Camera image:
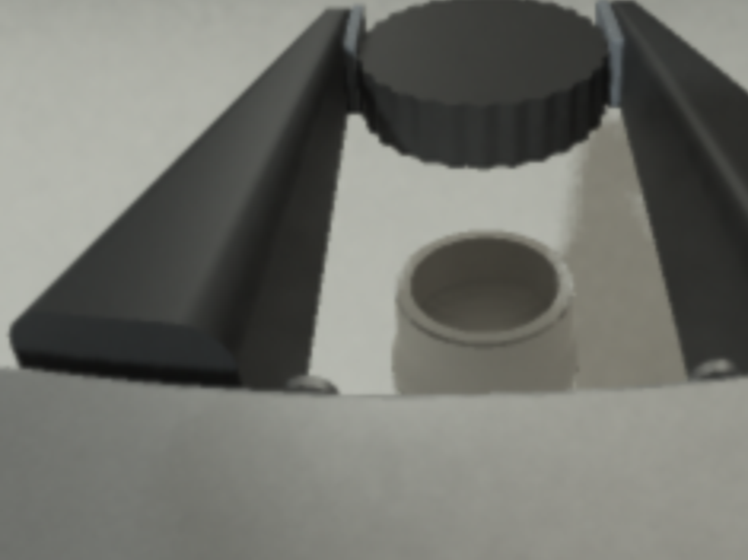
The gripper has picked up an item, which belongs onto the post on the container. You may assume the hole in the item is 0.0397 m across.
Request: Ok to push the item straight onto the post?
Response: Yes. It's lined up and straight, so push it straight on.

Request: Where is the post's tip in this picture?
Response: (484, 282)

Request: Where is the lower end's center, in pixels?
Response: (484, 102)

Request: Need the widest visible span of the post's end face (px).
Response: 175

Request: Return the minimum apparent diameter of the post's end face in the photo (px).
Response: 111

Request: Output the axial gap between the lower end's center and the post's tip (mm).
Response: 44

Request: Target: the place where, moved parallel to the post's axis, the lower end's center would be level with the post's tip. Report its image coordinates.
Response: (485, 282)

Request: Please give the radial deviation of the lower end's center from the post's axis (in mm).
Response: 0
